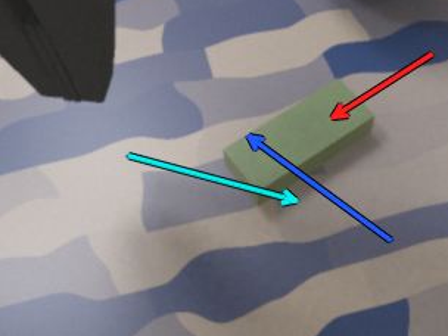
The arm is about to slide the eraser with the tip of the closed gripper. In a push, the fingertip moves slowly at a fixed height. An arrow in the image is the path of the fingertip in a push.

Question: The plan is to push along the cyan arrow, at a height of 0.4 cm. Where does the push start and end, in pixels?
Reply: From [129, 156] to [295, 200]

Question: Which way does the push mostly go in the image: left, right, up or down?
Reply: right

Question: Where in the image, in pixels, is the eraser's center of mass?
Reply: [299, 140]

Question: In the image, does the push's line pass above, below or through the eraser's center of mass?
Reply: Below it

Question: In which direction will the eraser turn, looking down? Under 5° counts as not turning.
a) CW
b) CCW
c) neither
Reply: b
